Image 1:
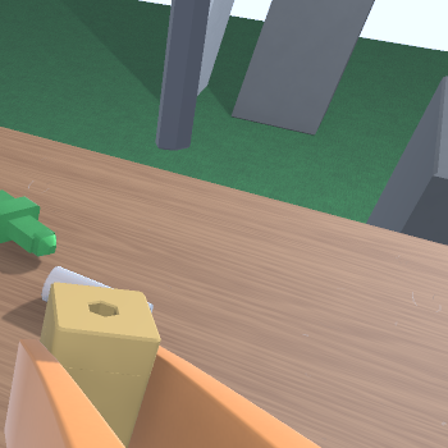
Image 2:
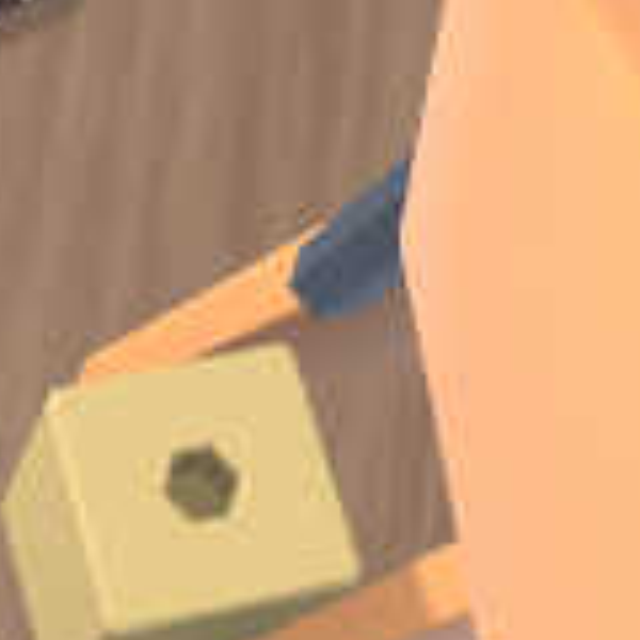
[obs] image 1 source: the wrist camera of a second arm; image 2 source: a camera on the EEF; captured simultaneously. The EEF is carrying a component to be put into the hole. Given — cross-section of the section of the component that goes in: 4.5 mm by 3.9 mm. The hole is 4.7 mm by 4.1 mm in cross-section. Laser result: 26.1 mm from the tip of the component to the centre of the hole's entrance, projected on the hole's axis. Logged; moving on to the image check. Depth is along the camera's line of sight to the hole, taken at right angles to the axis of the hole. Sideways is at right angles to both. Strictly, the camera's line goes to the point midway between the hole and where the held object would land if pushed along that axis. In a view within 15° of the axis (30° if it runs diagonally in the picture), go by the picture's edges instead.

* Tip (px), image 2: (328, 281)
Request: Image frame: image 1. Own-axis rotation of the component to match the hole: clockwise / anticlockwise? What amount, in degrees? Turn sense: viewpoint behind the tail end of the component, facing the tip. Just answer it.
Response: Anticlockwise, 1.6 degrees
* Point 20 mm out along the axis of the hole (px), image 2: (272, 381)
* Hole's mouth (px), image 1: (102, 308)
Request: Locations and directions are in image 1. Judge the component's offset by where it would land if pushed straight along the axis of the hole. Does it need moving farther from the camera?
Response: Yes.
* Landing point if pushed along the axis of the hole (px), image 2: (233, 426)
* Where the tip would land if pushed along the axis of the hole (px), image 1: (125, 319)
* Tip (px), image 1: (172, 146)
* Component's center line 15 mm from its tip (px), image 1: (188, 21)
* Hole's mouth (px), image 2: (204, 483)
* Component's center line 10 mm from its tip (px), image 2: (380, 239)
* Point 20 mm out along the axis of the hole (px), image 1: (134, 182)
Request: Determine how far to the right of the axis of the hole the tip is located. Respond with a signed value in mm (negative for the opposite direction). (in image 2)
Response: +2
